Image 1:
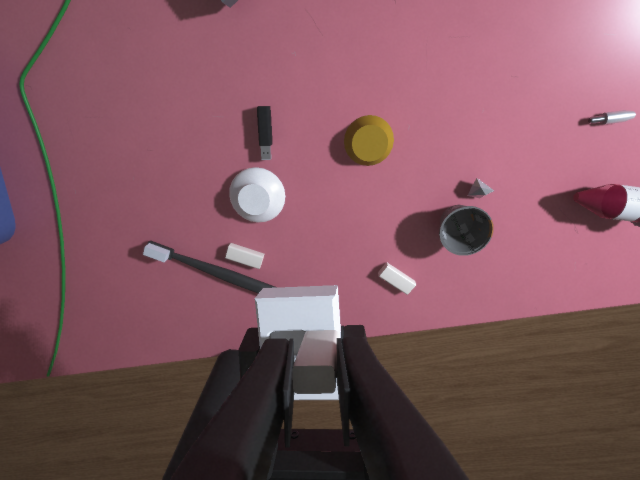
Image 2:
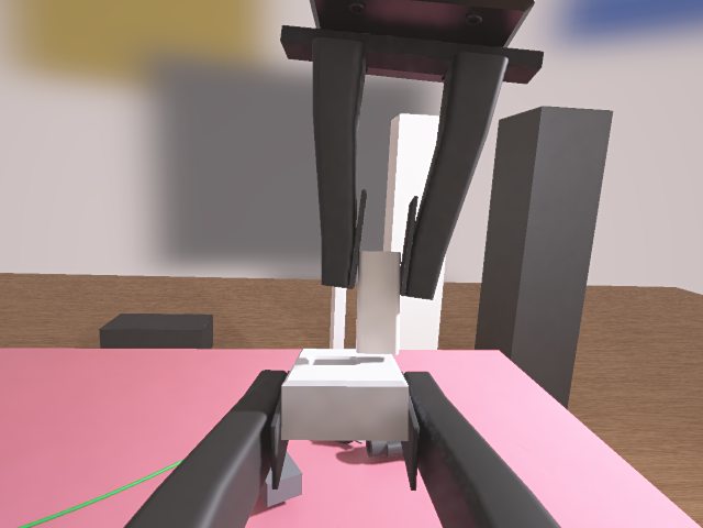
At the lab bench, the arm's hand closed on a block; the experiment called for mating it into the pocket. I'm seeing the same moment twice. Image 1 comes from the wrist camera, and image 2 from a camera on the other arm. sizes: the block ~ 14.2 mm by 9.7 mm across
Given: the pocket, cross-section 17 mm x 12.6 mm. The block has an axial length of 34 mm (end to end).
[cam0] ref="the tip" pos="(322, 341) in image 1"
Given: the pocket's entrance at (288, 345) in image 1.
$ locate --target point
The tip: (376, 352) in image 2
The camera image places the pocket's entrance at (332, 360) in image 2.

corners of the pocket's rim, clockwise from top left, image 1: (267, 332), (306, 331), (309, 359), (270, 359)
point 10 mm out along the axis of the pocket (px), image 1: (283, 356)
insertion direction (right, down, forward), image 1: [0.12, -0.18, 0.98]
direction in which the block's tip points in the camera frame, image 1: [0.10, -0.11, 0.99]
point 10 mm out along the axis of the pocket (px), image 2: (332, 330)
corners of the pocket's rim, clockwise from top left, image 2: (308, 356), (357, 356), (358, 364), (305, 364)
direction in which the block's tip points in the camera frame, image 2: [-0.03, 1.00, -0.07]
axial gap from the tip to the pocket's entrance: 2.3 mm
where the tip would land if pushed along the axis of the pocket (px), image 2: (376, 359)
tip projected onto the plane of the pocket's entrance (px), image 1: (322, 339)
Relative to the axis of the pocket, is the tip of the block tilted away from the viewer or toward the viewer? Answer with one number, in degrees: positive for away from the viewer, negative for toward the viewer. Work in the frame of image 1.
4
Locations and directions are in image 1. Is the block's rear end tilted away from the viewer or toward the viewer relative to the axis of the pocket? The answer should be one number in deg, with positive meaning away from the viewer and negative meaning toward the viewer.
-4
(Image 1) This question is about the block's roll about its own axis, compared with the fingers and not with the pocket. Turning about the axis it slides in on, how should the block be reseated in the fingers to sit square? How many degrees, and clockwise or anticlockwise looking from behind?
3 degrees clockwise
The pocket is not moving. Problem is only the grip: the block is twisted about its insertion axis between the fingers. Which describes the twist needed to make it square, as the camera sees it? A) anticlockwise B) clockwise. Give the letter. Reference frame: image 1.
B
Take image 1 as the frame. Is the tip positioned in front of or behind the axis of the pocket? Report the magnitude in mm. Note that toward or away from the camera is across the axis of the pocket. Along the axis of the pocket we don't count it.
in front, 7.8 mm
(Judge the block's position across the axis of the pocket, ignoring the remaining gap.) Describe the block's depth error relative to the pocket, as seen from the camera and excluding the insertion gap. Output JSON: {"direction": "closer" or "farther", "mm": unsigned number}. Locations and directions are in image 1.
{"direction": "closer", "mm": 7.8}
